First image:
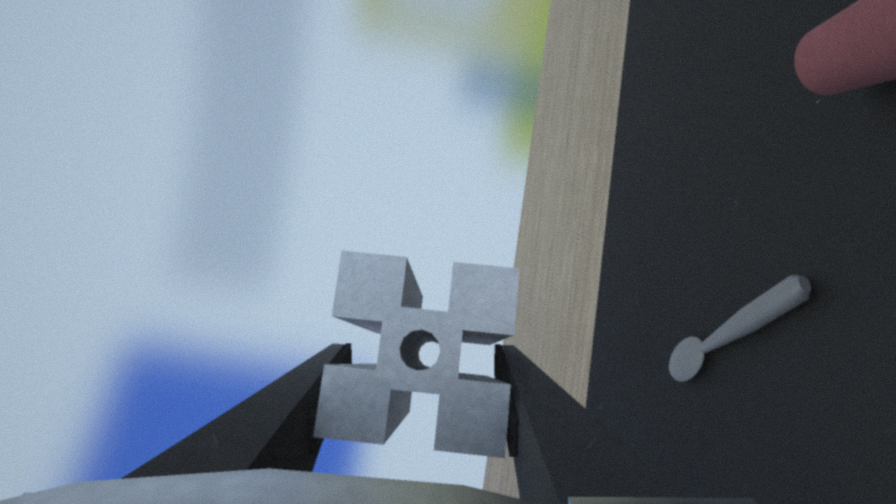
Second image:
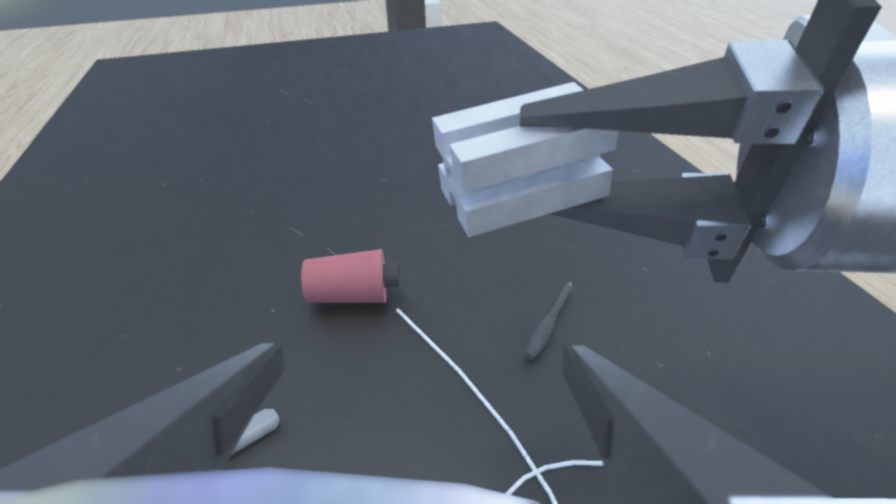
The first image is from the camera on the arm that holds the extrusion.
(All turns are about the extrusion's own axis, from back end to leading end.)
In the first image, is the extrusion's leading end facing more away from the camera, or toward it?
away

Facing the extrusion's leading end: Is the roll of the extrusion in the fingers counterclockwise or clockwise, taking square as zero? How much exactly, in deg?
counterclockwise, 6 degrees
